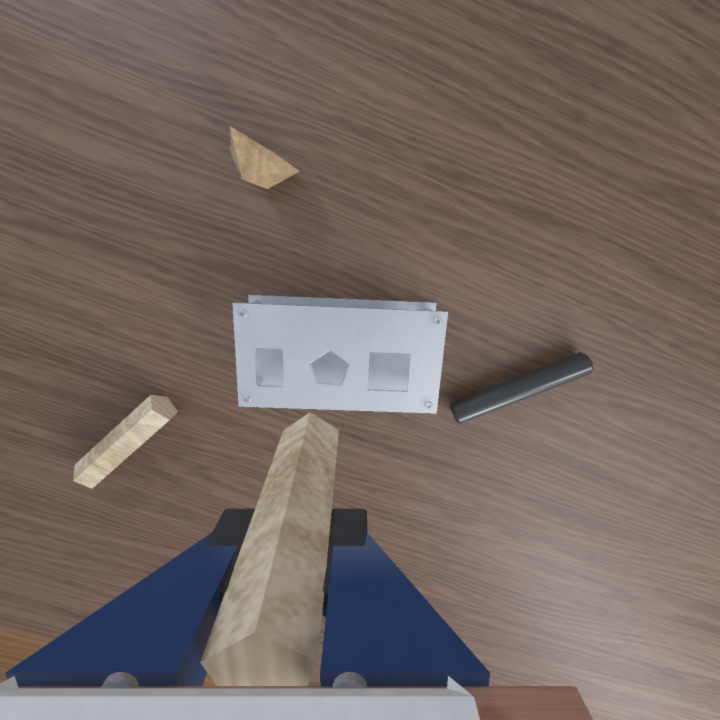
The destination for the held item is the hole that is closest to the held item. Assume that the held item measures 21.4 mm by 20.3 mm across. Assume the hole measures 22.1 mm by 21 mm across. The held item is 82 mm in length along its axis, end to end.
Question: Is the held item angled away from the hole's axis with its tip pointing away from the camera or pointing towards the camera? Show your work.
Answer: Tip at (311, 437)
50 mm back along its center line: (290, 538)
If it were straight, that would be at (290, 532)
The difference has a component of 5.9 px away from the camera
At about 3.07 px/mm, that's 5.9 / 3.07 = 1.9 mm
Its tail end leans asin(1.9 / 50) = 2° that way, so its tip points towards the camera
Final answer: Towards
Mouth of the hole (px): (329, 370)
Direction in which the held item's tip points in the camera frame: [-0.01, -0.34, 0.94]
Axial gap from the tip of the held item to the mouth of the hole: 81.1 mm
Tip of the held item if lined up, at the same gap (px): (315, 438)
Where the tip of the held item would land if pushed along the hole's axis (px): (326, 369)
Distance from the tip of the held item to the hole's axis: 1.5 mm
